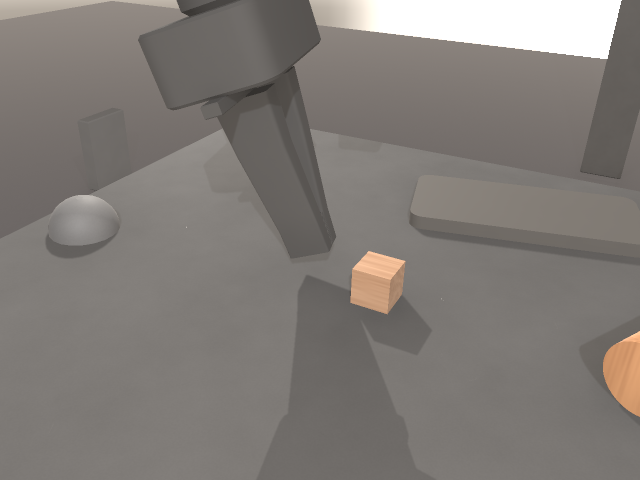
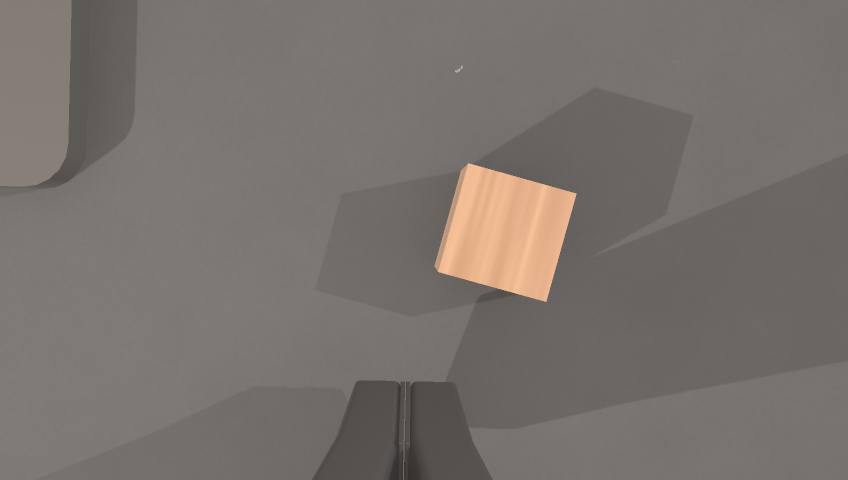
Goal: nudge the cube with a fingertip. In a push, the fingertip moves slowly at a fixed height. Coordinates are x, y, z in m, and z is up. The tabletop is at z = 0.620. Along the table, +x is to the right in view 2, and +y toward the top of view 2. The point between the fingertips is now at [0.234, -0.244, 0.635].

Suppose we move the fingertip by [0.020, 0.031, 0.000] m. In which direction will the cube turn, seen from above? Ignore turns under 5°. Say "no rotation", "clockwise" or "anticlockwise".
anticlockwise

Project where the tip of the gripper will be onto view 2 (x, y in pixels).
[510, 273]

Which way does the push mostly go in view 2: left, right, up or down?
up

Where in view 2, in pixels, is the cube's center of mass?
[500, 232]

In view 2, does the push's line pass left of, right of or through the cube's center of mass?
Right of it
